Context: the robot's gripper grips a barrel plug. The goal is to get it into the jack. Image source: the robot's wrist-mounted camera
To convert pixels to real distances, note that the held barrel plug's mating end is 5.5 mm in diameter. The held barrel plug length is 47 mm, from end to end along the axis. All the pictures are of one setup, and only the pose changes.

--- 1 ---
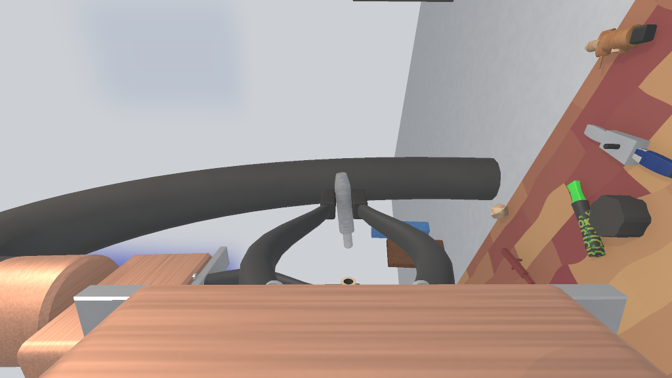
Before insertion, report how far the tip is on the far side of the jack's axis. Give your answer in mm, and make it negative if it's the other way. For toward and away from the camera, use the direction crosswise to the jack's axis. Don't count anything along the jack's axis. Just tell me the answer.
1.6

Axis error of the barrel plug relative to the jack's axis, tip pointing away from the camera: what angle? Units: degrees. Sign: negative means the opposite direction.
0

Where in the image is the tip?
[348, 246]

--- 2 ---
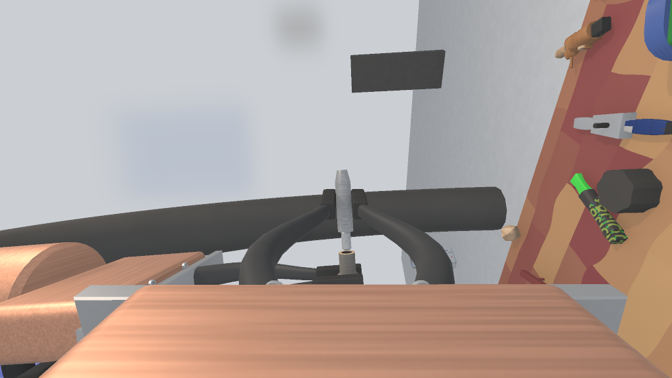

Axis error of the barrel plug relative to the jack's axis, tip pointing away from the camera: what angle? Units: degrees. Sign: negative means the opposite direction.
0

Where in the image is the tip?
[346, 249]

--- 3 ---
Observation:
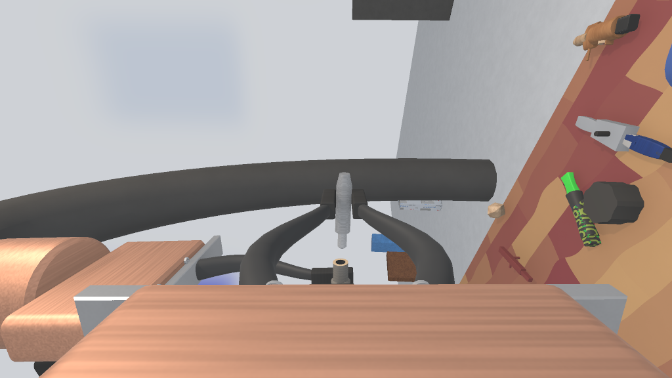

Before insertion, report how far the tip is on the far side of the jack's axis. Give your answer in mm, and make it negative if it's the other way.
-1.1

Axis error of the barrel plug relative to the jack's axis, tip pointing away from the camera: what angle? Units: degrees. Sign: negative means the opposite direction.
3

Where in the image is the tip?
[342, 247]

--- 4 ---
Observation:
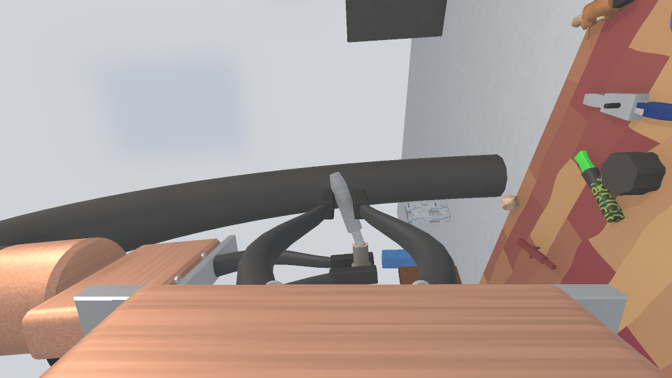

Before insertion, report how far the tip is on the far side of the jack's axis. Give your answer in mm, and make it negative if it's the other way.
-3.8

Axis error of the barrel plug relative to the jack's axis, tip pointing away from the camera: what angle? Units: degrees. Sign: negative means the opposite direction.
2

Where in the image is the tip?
[360, 245]

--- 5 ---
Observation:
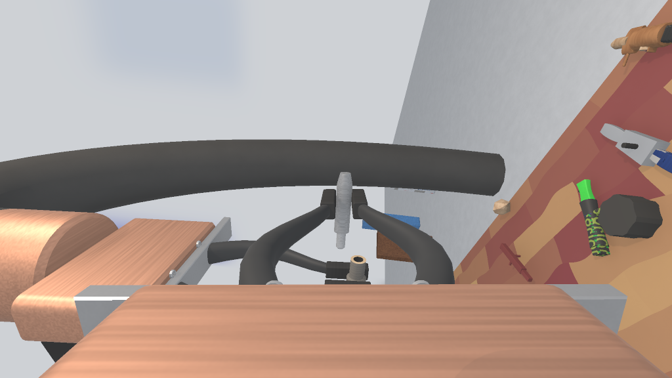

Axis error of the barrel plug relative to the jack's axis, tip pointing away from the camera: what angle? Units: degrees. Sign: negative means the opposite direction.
-4

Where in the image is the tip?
[340, 247]

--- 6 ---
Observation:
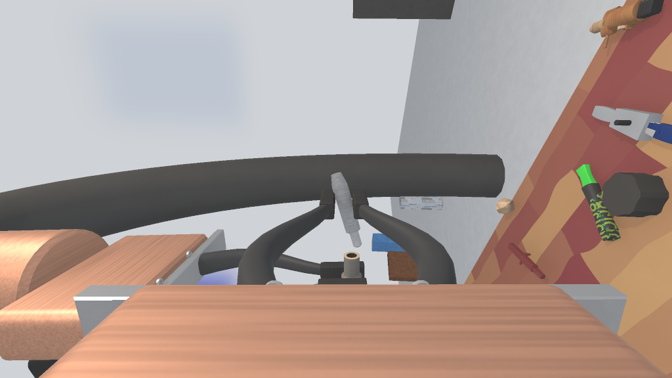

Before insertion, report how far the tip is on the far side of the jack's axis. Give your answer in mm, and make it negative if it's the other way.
5.9

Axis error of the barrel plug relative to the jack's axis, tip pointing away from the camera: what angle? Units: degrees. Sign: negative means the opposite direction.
2

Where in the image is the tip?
[357, 245]

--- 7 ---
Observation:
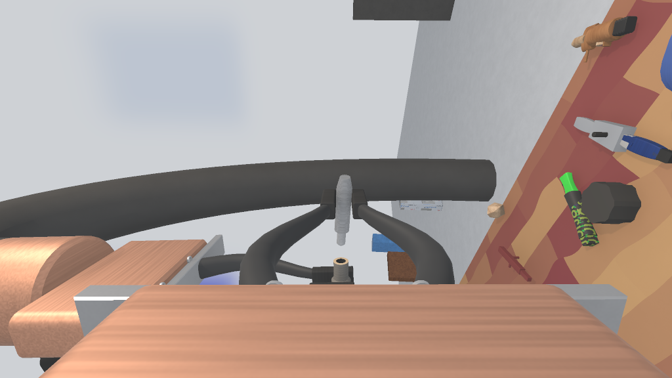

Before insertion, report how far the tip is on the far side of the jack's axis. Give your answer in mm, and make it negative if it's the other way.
1.2

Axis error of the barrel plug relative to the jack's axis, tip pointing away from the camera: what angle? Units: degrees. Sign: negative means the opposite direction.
13

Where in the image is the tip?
[340, 243]

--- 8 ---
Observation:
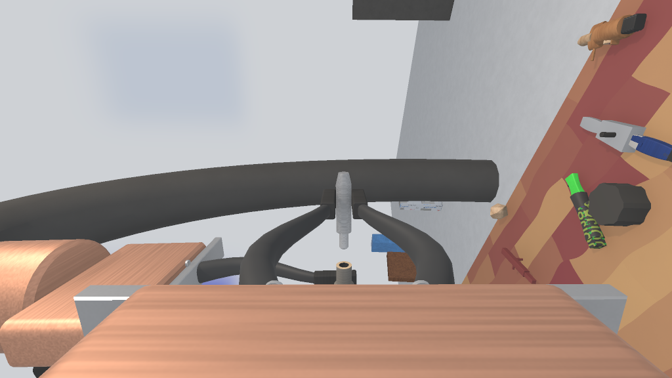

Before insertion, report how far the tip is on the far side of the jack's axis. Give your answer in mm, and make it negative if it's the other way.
0.0

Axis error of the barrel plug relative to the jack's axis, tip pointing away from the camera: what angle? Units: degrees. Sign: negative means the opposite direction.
0

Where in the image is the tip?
[343, 247]
